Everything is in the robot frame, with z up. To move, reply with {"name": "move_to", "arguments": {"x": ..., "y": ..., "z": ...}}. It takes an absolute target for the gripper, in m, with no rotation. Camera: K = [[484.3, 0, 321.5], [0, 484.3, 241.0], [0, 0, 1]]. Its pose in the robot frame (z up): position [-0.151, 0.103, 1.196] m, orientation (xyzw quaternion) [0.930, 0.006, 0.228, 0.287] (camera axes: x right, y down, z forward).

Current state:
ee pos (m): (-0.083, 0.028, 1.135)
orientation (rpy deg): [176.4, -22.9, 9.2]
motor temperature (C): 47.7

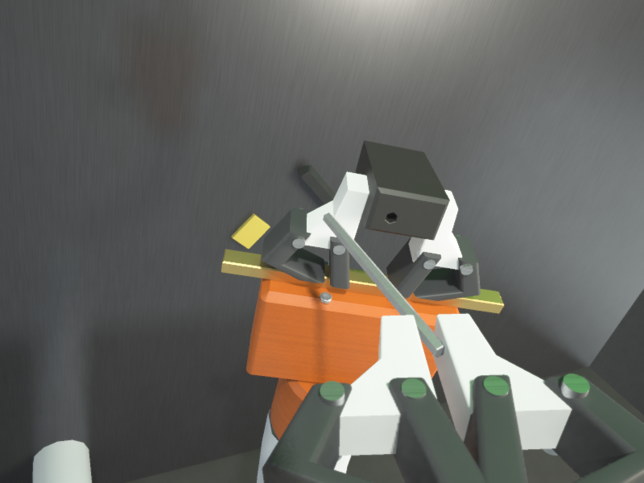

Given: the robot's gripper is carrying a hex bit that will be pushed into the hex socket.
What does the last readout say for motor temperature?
47.7 C
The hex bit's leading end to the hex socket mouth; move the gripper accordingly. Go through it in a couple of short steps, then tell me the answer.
Now at (-0.083, 0.028, 1.135)
Move by (0.022, -0.001, 0.004)
x: -0.083 + 0.022 = -0.061
y: 0.028 - 0.001 = 0.027
z: 1.135 + 0.004 = 1.139
Answer: {"name": "move_to", "arguments": {"x": -0.061, "y": 0.027, "z": 1.139}}
